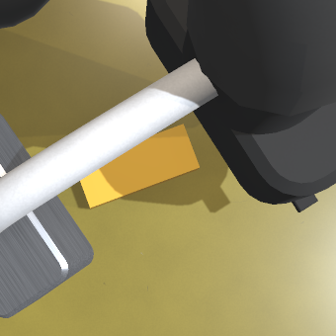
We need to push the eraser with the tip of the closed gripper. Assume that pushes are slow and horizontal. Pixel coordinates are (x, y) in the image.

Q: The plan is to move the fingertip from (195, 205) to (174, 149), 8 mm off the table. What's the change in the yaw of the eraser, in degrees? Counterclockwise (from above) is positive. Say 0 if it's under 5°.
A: 32
